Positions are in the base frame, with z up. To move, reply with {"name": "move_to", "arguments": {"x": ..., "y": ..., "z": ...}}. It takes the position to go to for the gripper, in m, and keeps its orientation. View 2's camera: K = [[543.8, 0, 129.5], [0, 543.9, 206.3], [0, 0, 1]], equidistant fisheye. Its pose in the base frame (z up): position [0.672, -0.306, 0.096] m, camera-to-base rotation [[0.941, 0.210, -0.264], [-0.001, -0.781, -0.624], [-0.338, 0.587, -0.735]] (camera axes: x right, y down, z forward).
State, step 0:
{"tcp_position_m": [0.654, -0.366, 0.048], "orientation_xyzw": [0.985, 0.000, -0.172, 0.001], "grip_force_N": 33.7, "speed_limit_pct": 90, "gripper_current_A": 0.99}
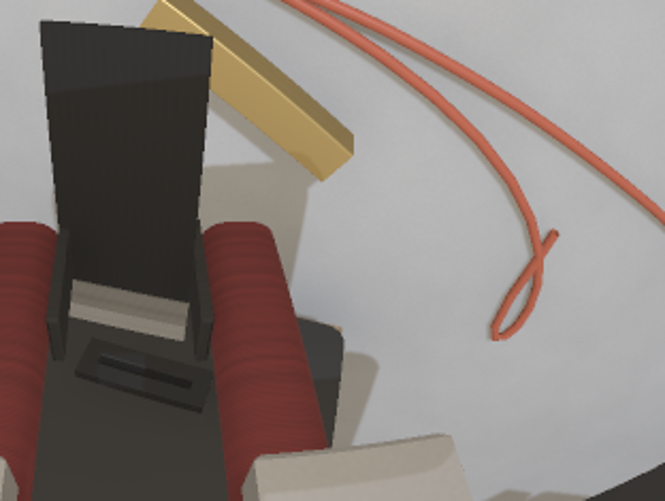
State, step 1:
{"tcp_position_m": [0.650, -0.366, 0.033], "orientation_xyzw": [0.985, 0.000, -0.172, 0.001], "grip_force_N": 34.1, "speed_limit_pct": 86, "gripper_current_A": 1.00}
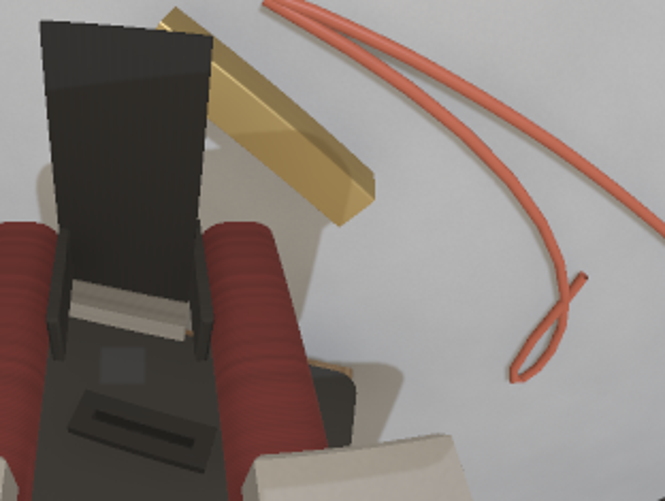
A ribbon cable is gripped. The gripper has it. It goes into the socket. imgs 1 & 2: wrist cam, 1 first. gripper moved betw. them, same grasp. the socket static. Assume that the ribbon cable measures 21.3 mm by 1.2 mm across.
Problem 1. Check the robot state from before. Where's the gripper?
[0.650, -0.366, 0.033]
